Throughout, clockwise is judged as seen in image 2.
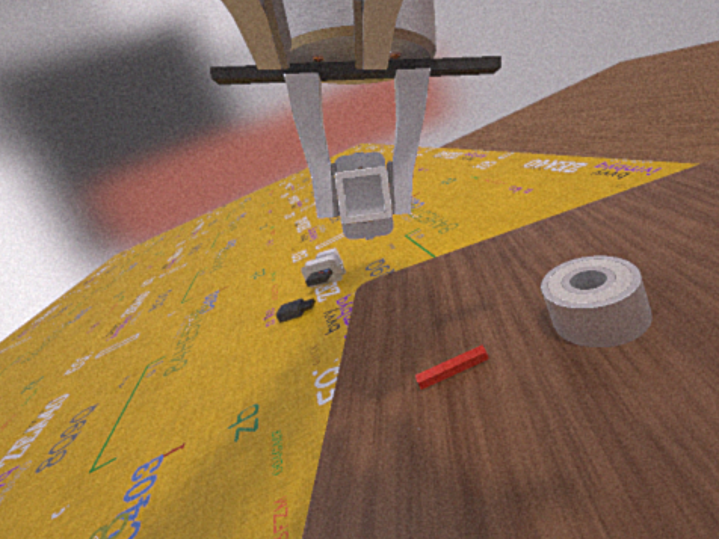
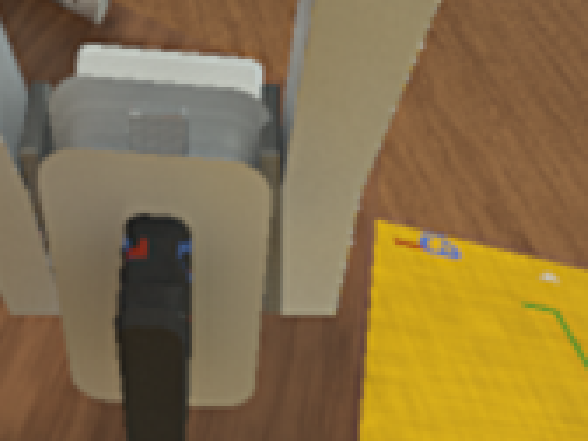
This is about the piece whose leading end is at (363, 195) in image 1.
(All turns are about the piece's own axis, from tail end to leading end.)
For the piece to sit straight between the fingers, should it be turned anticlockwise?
yes
